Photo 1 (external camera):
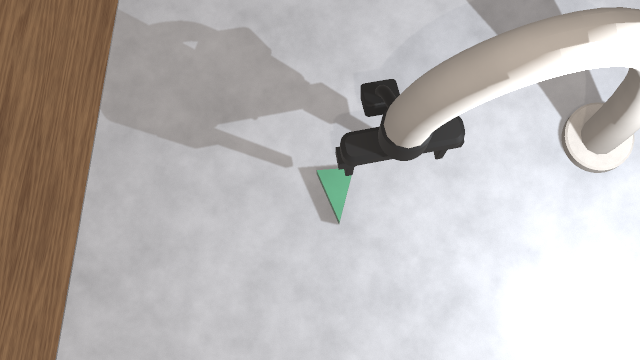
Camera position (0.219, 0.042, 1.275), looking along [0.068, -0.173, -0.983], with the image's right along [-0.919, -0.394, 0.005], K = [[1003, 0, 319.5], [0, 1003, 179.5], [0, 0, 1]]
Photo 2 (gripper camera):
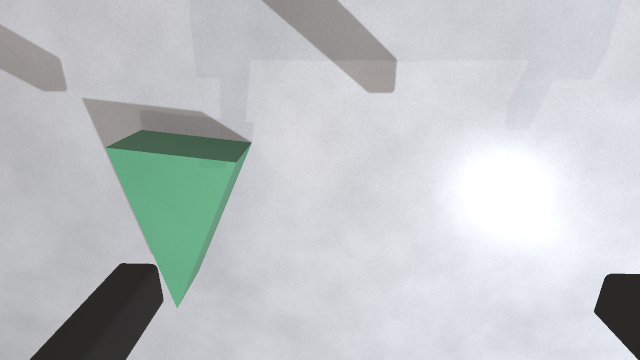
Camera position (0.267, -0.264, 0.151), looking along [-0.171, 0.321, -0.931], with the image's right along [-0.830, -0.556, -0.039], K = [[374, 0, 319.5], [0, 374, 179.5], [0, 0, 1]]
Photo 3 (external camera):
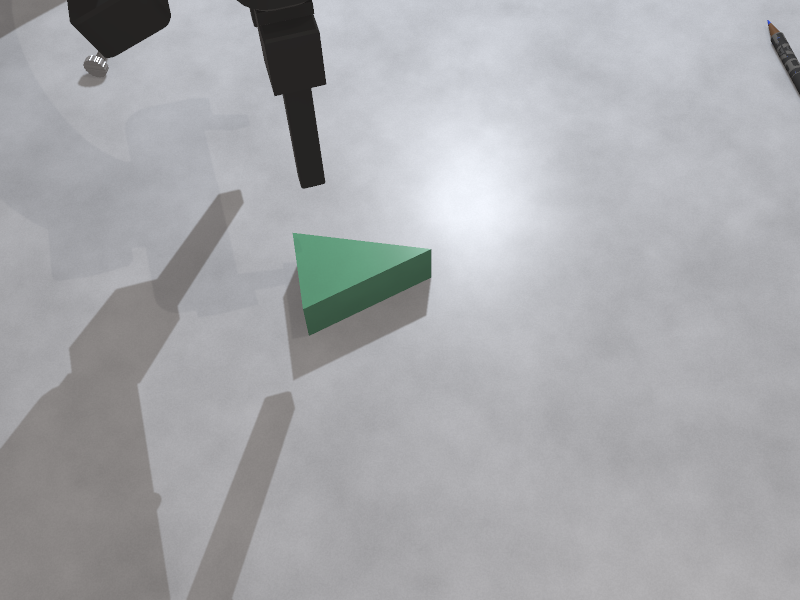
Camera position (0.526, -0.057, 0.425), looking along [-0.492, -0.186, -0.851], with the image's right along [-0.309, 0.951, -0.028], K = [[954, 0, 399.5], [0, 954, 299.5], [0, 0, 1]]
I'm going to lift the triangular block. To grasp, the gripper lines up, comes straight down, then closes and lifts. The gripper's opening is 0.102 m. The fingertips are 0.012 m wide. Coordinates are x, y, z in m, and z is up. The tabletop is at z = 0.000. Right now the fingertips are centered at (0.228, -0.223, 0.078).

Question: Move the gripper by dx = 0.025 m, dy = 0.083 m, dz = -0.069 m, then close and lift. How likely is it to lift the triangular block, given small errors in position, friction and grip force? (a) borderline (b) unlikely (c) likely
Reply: a

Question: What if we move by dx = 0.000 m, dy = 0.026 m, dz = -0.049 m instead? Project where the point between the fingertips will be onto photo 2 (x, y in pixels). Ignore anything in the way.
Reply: (320, 253)

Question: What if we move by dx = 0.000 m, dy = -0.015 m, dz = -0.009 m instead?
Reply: (408, 223)
